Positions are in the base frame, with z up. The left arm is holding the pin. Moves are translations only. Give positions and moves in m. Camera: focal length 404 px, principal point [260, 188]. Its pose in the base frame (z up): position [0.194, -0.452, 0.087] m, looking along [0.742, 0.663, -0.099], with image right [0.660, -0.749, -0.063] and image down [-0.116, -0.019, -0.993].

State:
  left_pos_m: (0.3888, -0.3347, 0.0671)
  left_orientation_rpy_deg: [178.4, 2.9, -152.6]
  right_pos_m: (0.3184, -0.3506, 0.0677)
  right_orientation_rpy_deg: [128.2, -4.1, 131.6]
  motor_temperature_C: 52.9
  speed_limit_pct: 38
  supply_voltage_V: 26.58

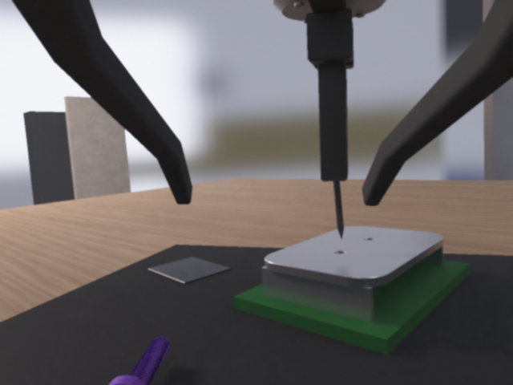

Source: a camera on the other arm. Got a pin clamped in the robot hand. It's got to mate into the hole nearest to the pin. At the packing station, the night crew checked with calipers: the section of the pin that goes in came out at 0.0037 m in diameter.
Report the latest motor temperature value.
52.9 C
